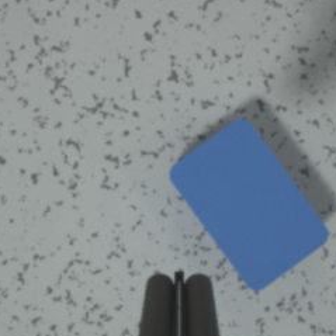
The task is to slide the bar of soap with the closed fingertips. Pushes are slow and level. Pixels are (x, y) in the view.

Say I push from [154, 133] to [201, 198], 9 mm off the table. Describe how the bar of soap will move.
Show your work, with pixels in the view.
In the view, it goes mostly down.
The center of mass is at [245, 202].
The push's line passes left of the center of mass.
Pushing down, left of the center of mass, turns it counterclockwise.
Answer: It slides, and turns counterclockwise by about 20° (seen from above).
